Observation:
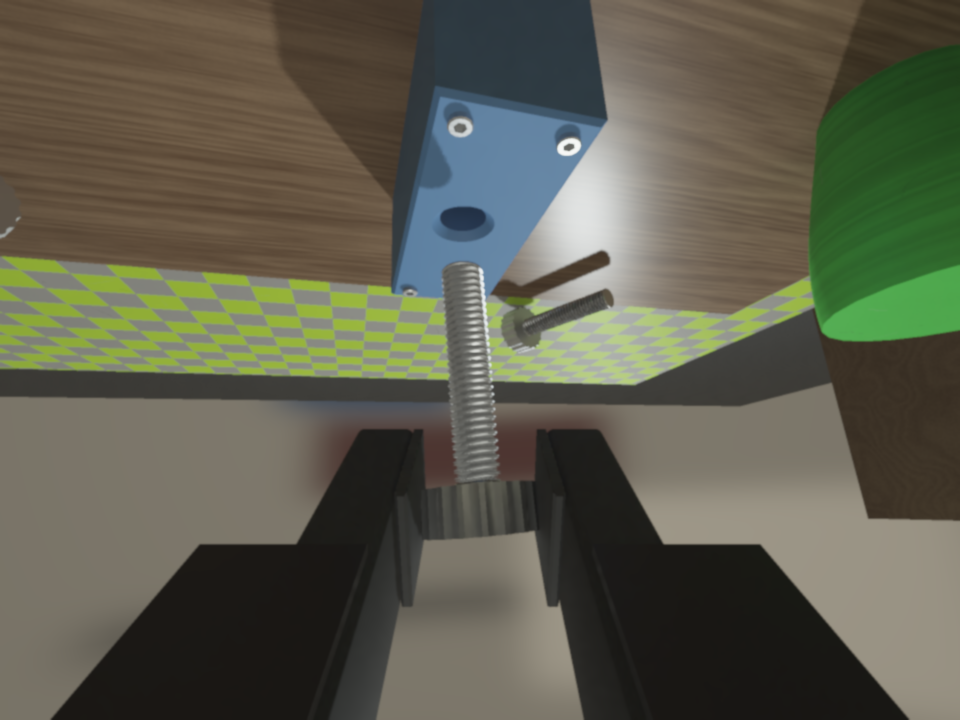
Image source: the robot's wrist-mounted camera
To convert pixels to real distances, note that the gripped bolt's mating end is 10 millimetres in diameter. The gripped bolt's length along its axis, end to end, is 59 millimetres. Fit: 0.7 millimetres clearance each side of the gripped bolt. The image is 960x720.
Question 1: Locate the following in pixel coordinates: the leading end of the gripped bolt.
[461, 270]

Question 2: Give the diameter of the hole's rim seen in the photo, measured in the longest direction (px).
46 px

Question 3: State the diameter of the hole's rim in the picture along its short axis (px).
26 px

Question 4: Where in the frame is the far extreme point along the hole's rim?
[463, 237]

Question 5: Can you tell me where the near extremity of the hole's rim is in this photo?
[462, 211]

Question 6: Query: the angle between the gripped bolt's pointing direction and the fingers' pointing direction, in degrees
55°

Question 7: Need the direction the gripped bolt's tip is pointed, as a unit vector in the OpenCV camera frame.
[-0.08, -0.95, 0.31]

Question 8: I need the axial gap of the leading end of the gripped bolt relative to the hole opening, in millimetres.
12 mm

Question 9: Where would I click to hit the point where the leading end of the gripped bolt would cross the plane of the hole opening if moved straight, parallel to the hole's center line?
[460, 225]

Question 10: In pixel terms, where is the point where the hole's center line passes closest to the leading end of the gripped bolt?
[464, 269]

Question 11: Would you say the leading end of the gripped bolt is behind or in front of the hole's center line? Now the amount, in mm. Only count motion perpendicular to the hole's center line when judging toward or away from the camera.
0 mm

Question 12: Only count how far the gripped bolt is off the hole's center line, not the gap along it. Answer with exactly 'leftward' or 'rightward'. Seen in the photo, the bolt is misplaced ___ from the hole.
leftward

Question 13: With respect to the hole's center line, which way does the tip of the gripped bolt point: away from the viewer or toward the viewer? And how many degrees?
away, 1°

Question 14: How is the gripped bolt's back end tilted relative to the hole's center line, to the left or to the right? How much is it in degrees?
right, 2°

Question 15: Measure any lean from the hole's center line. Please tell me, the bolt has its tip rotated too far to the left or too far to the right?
Too far to the left.
